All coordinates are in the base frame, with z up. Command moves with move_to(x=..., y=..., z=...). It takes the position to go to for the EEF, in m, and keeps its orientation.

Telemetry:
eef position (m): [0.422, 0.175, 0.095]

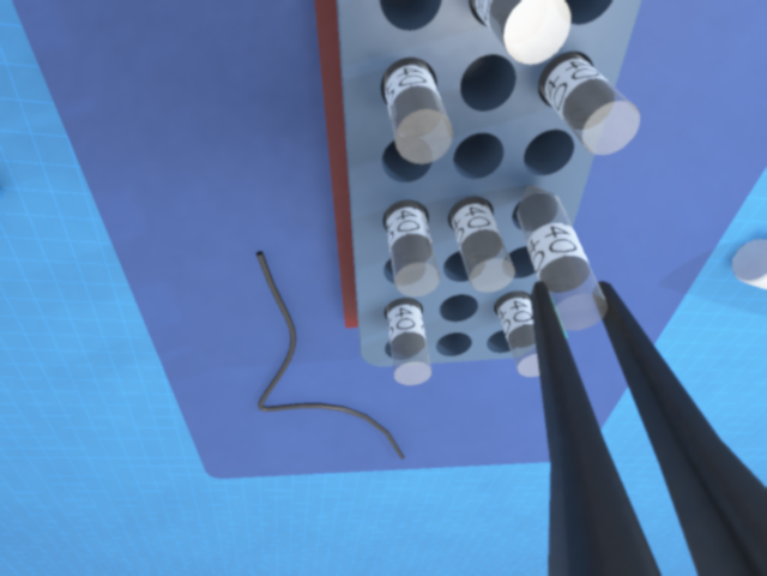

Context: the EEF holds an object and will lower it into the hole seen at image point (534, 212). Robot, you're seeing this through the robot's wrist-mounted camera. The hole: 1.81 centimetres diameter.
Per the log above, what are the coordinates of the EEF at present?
[0.422, 0.175, 0.095]

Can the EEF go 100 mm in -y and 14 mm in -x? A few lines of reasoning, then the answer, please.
Now at [0.422, 0.175, 0.095]
Move by [-0.014, -0.100, 0.000]
x: 0.422 - 0.014 = 0.408
y: 0.175 - 0.100 = 0.075
z: 0.095 + 0.000 = 0.095
=> move_to(x=0.408, y=0.075, z=0.095)

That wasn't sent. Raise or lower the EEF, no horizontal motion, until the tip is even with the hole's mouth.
move_to(x=0.422, y=0.175, z=0.095)
